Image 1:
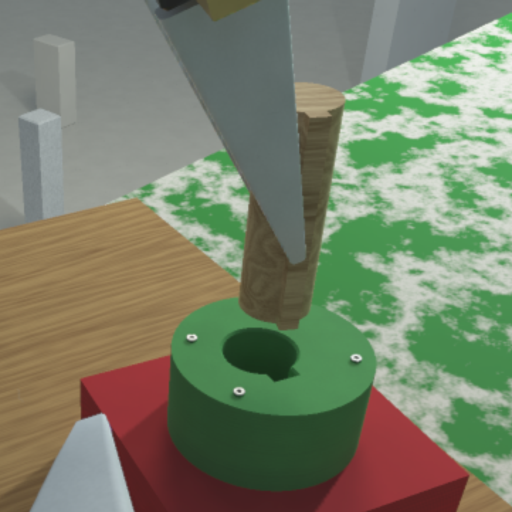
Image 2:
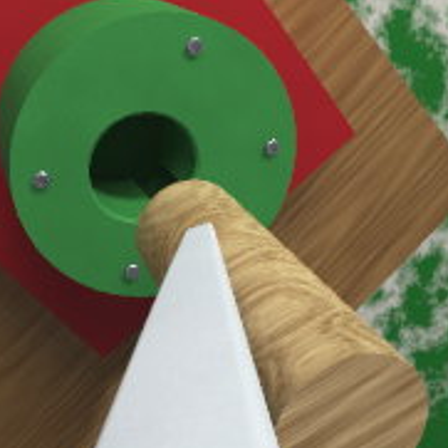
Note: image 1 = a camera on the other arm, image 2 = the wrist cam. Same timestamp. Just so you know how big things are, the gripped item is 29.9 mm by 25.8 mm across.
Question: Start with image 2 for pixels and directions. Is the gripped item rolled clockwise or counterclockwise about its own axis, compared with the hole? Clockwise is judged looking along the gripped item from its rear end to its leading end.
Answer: Clockwise
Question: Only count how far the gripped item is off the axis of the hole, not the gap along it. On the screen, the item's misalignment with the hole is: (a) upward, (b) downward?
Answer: (b) downward
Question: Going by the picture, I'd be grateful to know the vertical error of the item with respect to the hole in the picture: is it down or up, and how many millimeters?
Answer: Down, 7.3 mm
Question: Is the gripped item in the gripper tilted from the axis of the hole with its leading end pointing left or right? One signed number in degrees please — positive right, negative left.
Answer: 0
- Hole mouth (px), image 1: (259, 350)
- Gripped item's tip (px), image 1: (274, 303)
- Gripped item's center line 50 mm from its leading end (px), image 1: (292, 173)
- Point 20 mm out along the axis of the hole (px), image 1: (265, 306)
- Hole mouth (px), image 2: (144, 168)
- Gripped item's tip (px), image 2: (188, 231)
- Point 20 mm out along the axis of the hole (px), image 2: (166, 194)
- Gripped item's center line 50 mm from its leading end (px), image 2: (278, 341)
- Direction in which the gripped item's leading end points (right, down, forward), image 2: [-0.33, -0.31, 0.89]
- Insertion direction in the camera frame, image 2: [-0.33, -0.31, 0.89]
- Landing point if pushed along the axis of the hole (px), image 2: (156, 193)
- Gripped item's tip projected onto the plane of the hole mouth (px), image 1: (266, 362)
